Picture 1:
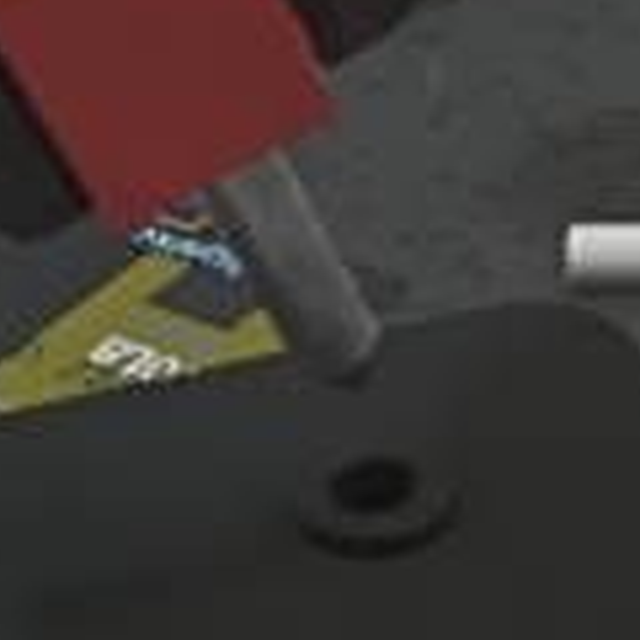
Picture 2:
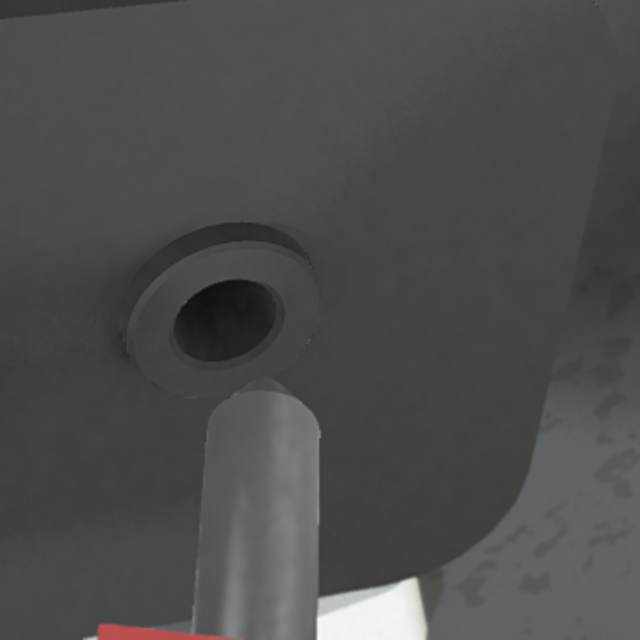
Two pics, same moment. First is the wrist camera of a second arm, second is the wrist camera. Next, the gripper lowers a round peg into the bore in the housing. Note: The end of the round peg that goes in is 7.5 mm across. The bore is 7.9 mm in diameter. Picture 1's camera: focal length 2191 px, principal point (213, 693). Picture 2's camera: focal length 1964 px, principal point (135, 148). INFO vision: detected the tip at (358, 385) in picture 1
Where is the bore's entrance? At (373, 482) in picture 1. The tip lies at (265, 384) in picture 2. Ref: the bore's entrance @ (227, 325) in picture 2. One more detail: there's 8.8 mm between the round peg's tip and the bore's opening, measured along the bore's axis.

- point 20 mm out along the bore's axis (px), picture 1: (354, 286)
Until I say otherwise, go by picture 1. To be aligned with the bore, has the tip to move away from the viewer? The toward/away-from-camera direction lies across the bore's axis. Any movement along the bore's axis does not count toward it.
no
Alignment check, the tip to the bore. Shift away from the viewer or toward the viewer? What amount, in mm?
2.2 mm toward
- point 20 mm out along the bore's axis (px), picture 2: (315, 526)
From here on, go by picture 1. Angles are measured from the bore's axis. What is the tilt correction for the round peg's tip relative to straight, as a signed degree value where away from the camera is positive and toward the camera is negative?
-5°
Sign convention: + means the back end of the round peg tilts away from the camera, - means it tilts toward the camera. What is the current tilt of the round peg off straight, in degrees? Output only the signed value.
-5
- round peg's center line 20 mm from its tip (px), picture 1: (259, 209)
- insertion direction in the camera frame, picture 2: [-0.25, -0.58, 0.78]
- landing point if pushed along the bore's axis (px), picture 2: (228, 302)
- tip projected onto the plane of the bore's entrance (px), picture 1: (366, 468)
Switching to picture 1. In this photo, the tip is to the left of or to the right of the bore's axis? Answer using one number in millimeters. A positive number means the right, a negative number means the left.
-0.5
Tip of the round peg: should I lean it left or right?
Left.
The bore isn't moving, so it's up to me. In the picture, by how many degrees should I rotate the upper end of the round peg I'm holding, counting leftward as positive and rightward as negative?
-19°
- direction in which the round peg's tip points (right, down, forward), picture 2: [0.08, -0.60, 0.80]
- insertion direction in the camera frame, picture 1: [0.13, 0.73, 0.67]
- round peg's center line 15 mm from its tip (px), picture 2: (258, 551)
